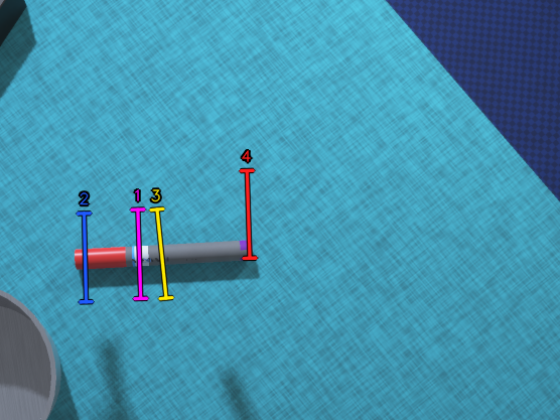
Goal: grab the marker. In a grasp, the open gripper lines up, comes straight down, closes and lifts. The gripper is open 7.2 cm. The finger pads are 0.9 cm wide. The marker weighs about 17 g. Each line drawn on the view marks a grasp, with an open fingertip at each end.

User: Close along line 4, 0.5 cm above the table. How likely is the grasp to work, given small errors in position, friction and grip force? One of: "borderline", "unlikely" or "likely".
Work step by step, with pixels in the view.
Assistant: Open fingertips: (247, 170) and (249, 258)
Way in: a finger hits the marker at (245, 257).
Answer: unlikely
